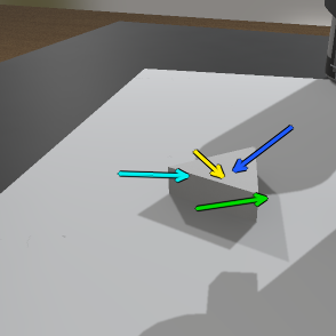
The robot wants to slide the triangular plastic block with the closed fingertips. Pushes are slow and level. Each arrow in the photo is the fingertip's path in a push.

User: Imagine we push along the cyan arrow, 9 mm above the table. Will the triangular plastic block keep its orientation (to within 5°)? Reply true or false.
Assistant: true
